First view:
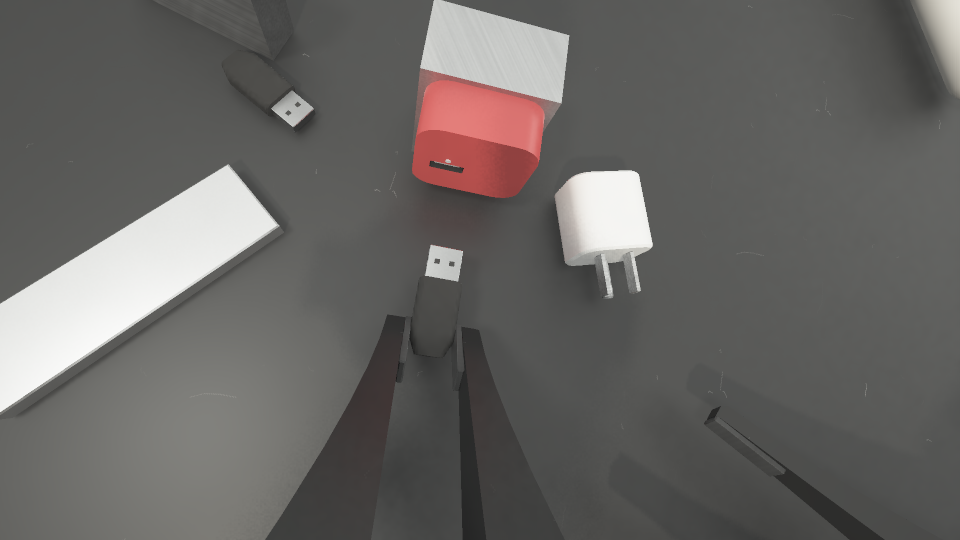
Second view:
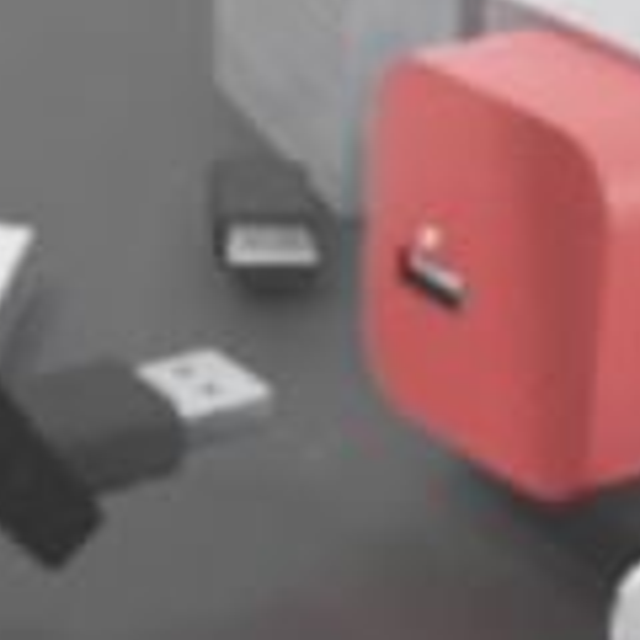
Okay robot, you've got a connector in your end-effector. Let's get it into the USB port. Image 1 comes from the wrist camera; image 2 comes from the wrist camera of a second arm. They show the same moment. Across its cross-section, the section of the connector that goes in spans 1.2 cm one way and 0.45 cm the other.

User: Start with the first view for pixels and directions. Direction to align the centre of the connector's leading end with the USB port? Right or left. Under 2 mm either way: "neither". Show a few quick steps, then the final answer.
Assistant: Leading end at (446, 248), USB port at (446, 167)
Gap along the axis ≈ 29.6 mm
Pushed straight in, it lands at (458, 174)
Its miss has a component of 13.6 px right
Scale that way ≈ 2.7 px/mm
Offset = 13.6 / 2.7 = 5.0 mm
=> Left
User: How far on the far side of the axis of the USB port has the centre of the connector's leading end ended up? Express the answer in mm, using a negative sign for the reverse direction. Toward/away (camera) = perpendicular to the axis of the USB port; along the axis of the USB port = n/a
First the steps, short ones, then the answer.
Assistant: The first view: leading end at (446, 248), USB port at (446, 167)
The second view: leading end at (241, 387), USB port at (428, 281)
Let g be the gap along the axis, d the offset away from the first view's camera, and s the offset to the right in the first view
s ≈ 5.0 mm
In the first view it looks 28.5 mm out along the axis: 0.9 g + 0.43 d - 0.01 s = 28.5
In the second view it looks 6.0 mm across the axis (down is positive): 0.9 d + 0.43 s = 6.0
Solving: g = 29.7 mm, d = 4.3 mm
=> 4.3
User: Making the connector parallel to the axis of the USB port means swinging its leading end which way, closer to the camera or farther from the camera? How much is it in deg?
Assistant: 0 degrees
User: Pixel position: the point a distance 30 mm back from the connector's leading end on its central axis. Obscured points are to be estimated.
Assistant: (432, 331)
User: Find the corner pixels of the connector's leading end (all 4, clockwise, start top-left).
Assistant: (430, 244), (463, 250), (461, 253), (429, 247)
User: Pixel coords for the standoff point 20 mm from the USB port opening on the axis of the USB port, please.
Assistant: (437, 217)
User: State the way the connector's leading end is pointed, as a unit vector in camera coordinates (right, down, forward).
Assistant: [0.14, -0.96, 0.24]
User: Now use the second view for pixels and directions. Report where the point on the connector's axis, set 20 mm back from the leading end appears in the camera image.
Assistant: (82, 431)
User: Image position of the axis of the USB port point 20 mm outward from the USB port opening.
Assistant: (286, 318)
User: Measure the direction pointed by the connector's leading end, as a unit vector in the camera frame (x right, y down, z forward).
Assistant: [0.80, -0.32, 0.51]
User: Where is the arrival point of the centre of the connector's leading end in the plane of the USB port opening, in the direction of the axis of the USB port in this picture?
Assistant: (454, 328)
